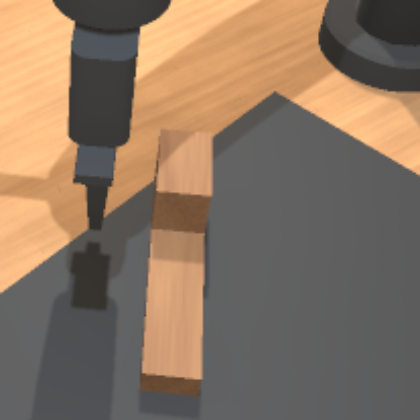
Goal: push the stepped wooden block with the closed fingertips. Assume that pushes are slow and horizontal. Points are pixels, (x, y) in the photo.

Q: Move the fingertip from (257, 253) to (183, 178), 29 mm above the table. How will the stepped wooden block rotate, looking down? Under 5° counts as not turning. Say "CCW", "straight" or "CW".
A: CCW
